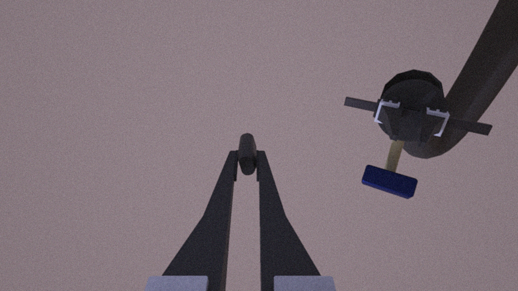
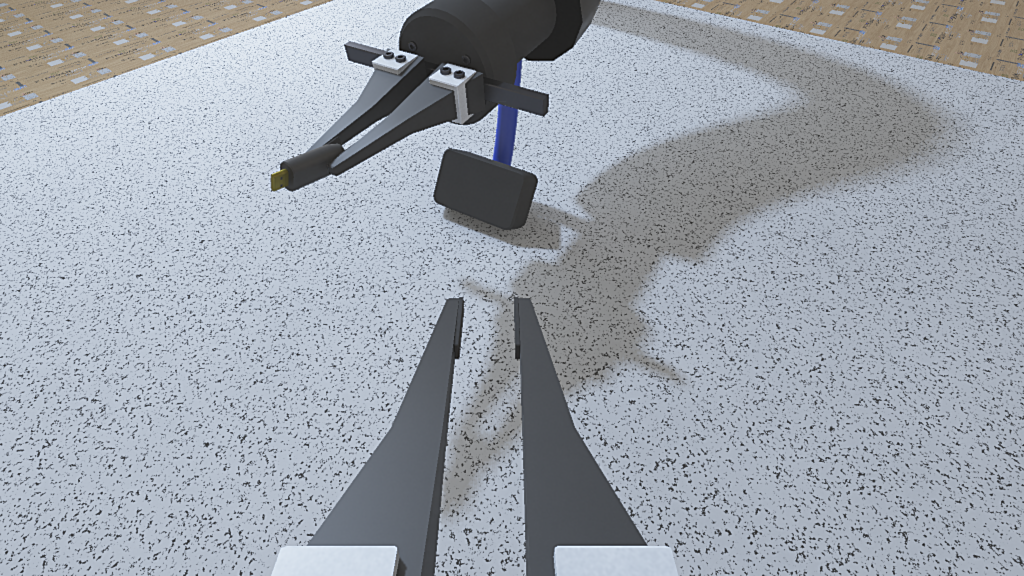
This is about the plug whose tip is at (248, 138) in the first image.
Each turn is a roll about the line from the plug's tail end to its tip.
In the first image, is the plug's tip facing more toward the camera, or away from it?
away
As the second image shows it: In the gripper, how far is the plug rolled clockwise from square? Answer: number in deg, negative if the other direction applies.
15
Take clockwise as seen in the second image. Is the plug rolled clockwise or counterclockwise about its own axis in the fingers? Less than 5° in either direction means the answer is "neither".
clockwise
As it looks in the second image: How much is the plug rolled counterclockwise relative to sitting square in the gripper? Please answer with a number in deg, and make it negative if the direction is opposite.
-15
